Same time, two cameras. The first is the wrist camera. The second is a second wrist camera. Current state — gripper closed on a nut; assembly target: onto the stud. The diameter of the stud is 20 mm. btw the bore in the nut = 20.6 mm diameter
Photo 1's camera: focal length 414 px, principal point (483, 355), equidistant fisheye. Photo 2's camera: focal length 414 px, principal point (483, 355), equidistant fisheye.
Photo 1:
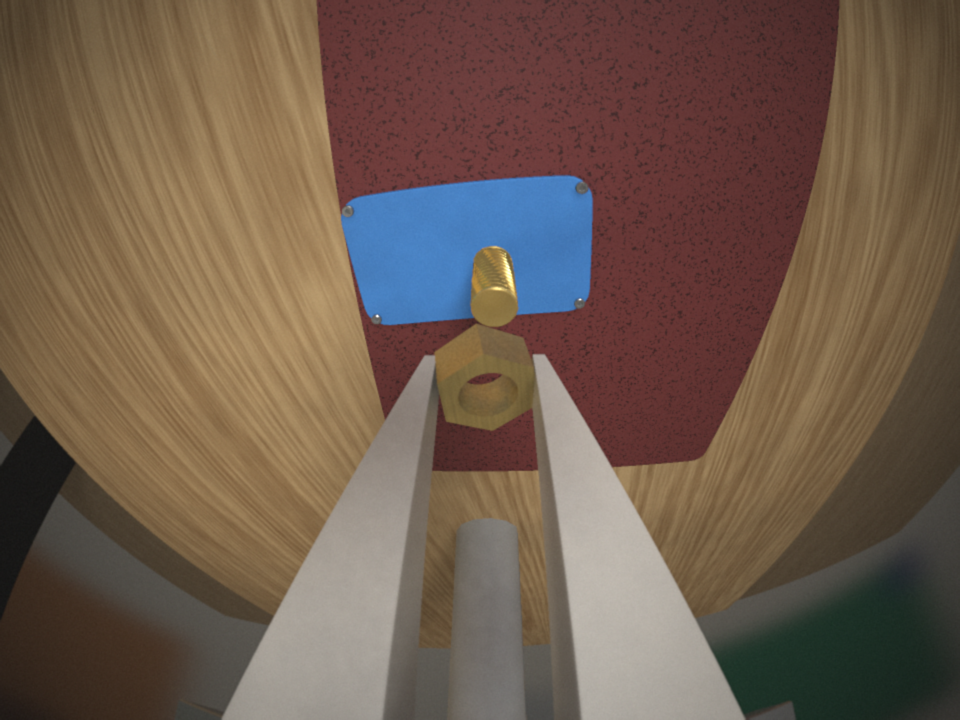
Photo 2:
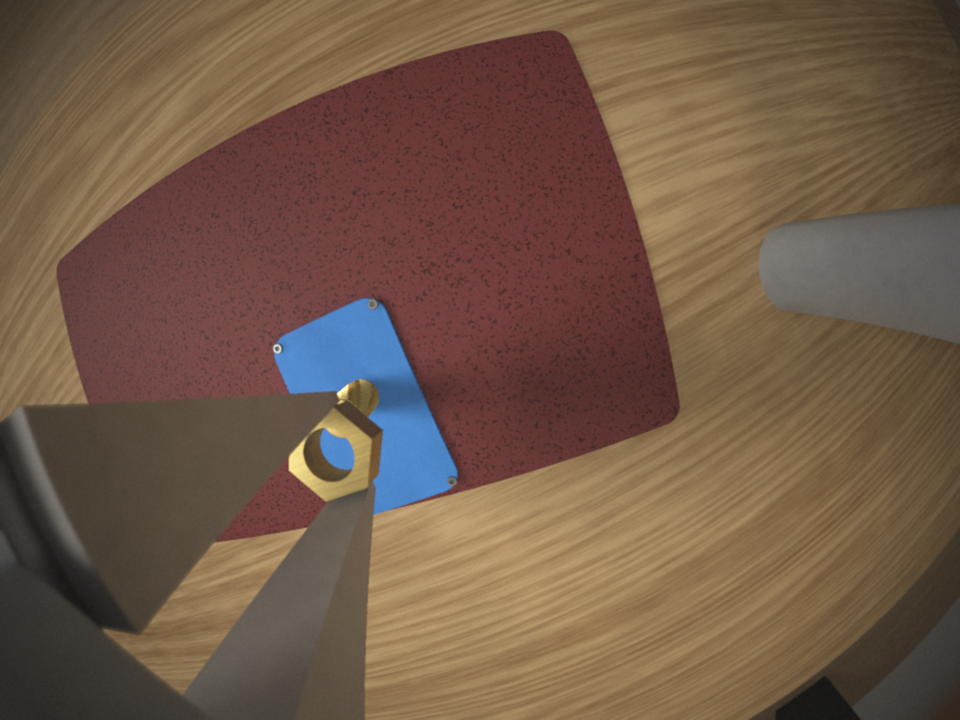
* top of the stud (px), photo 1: (494, 308)
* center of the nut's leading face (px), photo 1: (481, 363)
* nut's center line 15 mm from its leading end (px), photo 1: (487, 391)
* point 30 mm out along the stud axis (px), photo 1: (495, 354)
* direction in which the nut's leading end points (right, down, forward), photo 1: [-0.14, -0.62, 0.77]
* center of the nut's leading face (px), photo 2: (343, 445)
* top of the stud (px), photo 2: (340, 418)
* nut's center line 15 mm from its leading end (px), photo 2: (330, 454)
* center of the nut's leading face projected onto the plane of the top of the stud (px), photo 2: (359, 424)
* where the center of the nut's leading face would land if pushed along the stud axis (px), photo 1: (481, 324)
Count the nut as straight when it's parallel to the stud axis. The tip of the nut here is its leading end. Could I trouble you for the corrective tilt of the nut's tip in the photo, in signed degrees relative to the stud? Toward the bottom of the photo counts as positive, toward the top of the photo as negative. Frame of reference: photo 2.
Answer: -8.1°
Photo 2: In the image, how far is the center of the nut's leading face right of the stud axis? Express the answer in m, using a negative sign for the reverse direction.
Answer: 0.0091
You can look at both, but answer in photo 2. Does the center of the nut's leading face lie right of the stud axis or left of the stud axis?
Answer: right
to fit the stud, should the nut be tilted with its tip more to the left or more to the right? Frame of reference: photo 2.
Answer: left
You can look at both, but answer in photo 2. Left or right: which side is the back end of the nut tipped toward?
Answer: Left
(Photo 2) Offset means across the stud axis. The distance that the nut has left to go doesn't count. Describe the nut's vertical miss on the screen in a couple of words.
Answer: Too far down
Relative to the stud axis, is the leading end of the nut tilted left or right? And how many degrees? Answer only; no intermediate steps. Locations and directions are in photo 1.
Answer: left, 8.4 degrees
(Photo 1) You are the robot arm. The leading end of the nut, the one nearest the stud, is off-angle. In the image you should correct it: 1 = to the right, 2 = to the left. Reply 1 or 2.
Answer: 1
